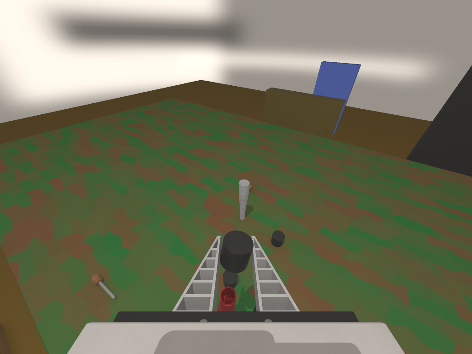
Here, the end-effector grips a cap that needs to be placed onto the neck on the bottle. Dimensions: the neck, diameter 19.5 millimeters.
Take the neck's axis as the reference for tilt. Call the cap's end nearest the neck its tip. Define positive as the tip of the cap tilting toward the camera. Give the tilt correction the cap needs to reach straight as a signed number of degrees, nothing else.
-9
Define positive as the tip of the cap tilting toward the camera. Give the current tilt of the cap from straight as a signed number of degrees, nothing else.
9
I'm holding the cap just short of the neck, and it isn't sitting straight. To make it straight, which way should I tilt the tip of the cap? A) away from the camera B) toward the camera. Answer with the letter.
A
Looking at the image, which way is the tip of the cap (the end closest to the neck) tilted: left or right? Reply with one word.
left
